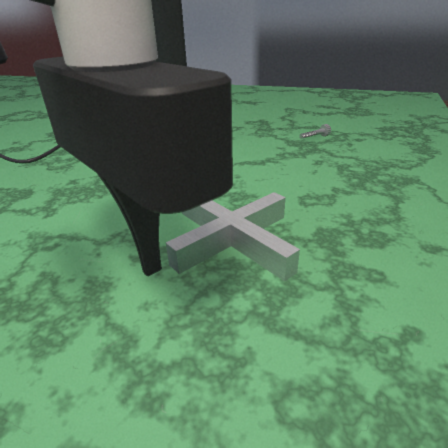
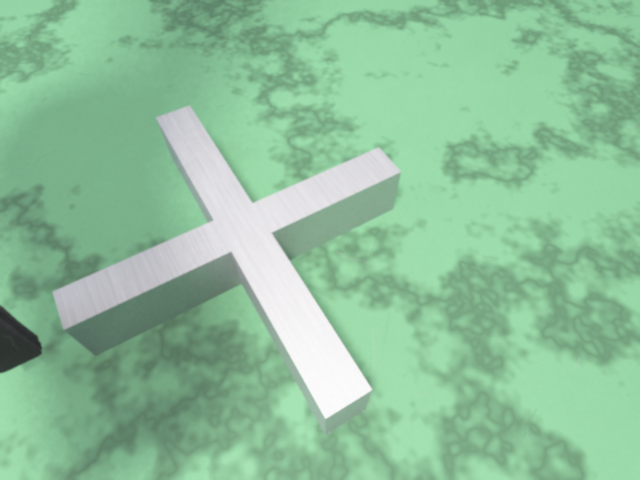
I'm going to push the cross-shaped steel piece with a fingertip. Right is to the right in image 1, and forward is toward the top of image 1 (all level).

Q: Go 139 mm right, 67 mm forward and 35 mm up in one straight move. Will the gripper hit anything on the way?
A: Yes.
